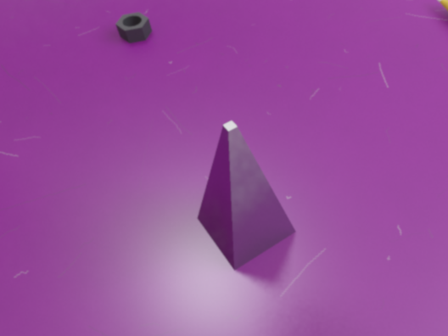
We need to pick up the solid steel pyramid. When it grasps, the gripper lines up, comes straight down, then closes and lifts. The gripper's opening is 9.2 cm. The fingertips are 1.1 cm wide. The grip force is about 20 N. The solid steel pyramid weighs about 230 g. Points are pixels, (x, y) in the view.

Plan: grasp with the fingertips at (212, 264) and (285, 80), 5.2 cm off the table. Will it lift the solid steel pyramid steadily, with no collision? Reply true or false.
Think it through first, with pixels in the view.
Way in: clear.
The fingers overlap it by 1.4 cm from their tips.
They meet a corner or a slope.
That's too steep for friction to hold.
Answer: false
